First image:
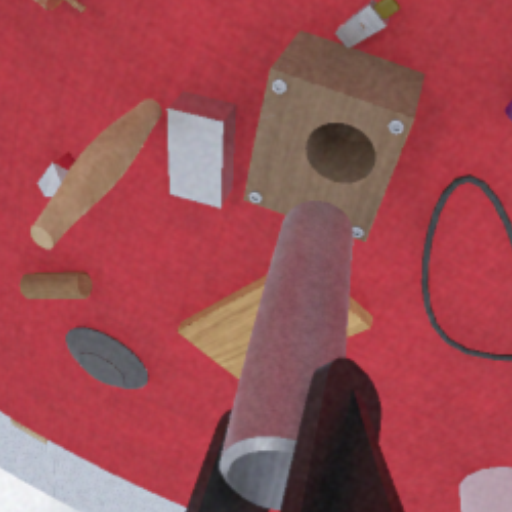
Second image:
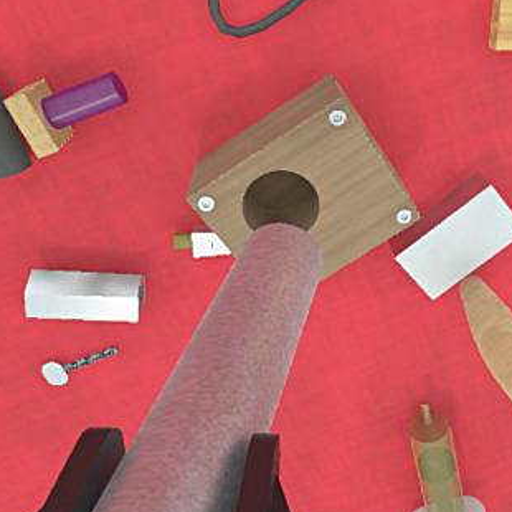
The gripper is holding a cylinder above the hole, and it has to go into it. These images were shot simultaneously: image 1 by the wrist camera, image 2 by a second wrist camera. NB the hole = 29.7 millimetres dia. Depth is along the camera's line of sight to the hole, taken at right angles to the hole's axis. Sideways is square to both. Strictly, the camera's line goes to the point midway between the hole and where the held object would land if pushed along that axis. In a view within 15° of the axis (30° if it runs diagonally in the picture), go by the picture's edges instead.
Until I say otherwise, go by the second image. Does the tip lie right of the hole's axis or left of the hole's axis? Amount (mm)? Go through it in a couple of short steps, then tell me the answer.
Tip at [284, 255], hole at [281, 206]
Gap along the axis ≈ 45.4 mm
Pushed straight in, it lands at [281, 199]
Its miss has a component of 0.7 px right
Scale that way ≈ 2.64 px/mm
Offset = 0.7 / 2.64 = 0.3 mm
Answer: 0.3 mm right
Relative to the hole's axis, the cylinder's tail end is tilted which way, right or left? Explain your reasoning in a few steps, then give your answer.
Tip at [284, 255]
50 mm back along its center line: [238, 360]
If it were straight, that would be at [289, 352]
The difference has a component of 52.5 px left
At about 4.15 px/mm, that's 52.5 / 4.15 = 12.7 mm
Its tail end leans asin(12.7 / 50) = 15° that way, so its tip points right
Answer: Left
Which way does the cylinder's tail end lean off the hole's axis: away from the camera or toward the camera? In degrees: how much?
3 degrees away
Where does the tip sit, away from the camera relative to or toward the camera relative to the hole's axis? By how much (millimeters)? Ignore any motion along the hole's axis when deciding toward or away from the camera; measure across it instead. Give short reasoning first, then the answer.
The second image: tip at [284, 255], hole at [281, 206]
The first image: tip at [317, 230], hole at [340, 153]
Let g be the gap along the axis, d the offset away from the second image's camera, and s the offset to the right in the second image
s ≈ 0.3 mm
In the second image it looks 15.5 mm out along the axis: 0.4 g + 0.92 d = 15.5
In the first image it looks 27.9 mm out along the axis: 0.58 g - 0.39 d + 0.71 s = 27.9
Solving: g = 45.7 mm, d = -3.0 mm
Answer: 3.0 mm toward
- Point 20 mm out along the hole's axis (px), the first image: [329, 182]
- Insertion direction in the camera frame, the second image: [-0.14, -0.39, 0.91]
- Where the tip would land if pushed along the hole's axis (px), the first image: [344, 159]
